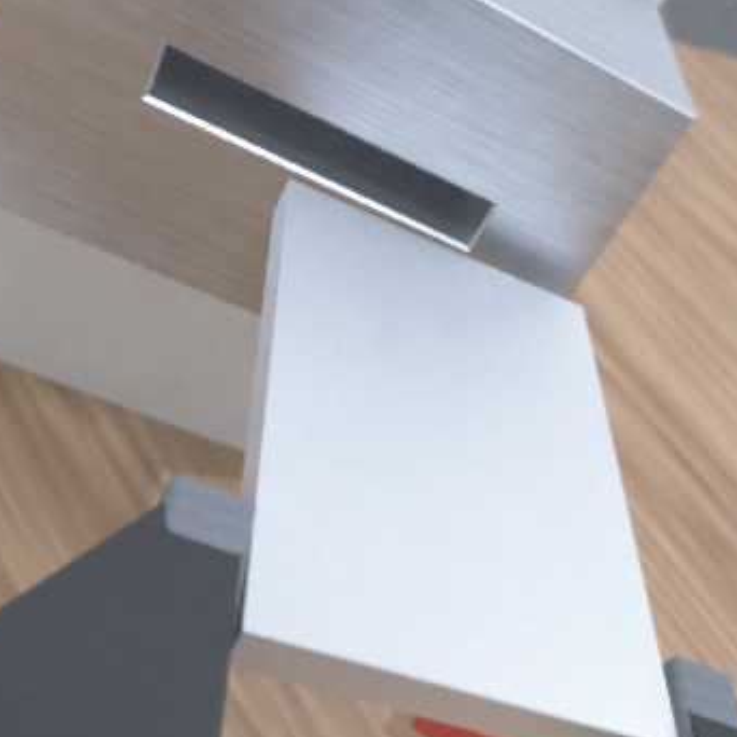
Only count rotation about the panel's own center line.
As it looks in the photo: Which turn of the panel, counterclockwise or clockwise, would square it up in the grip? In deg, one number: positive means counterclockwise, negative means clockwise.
0
